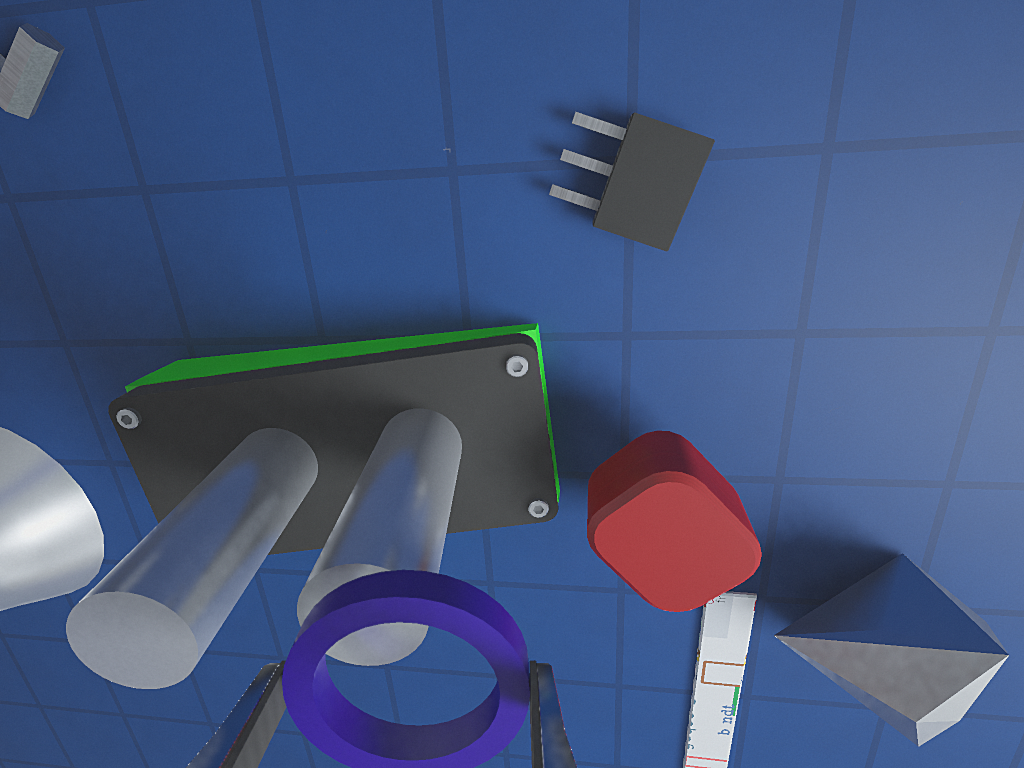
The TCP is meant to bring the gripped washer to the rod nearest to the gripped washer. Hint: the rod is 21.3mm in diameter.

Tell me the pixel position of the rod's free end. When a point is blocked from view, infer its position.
(363, 616)
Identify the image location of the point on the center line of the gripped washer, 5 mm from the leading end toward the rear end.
(407, 691)
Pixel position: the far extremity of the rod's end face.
(351, 663)
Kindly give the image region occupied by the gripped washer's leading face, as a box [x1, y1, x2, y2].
[297, 568, 528, 743]
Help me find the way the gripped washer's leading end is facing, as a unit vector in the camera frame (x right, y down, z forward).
[0.00, -0.35, 0.94]
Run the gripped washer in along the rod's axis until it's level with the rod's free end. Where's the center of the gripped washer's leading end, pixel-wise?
(419, 634)
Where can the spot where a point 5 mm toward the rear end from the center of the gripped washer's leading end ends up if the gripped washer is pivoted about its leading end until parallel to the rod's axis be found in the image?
(407, 691)
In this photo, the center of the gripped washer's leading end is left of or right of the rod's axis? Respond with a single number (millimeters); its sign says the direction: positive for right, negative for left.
9.5
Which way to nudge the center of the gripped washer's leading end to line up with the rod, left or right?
Left
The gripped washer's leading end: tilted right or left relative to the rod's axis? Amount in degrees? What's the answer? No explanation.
0 deg
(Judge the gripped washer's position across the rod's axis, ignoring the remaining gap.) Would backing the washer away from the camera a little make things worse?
Yes
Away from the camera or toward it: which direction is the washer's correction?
Toward the camera.
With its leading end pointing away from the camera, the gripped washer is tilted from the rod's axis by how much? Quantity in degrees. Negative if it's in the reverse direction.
1
